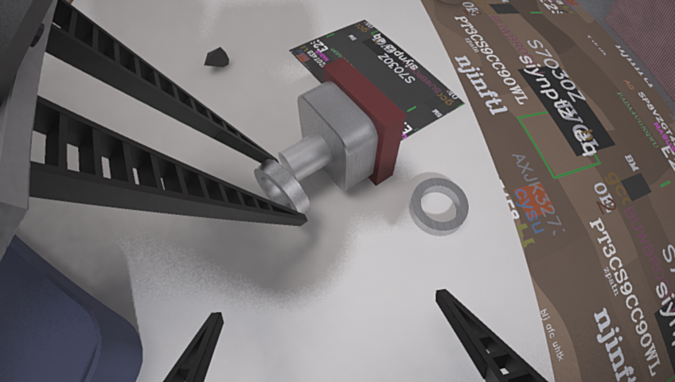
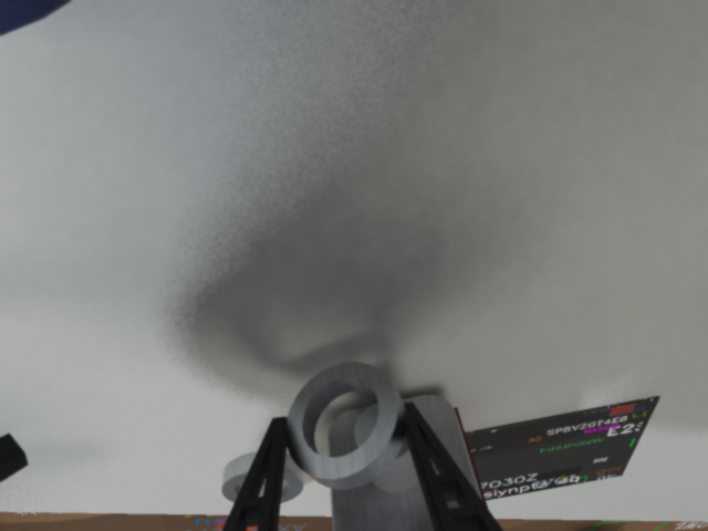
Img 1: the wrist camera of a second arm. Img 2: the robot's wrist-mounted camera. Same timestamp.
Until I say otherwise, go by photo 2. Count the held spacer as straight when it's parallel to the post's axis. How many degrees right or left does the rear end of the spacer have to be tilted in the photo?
12° right.
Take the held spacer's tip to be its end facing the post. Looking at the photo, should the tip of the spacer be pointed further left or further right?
It should be pointed further left.
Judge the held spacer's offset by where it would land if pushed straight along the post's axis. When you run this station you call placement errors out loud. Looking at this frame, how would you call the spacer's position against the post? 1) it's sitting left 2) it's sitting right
1
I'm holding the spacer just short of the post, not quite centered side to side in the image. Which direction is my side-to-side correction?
Rightward.
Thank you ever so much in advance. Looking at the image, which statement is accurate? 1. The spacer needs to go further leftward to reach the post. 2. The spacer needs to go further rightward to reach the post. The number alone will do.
2
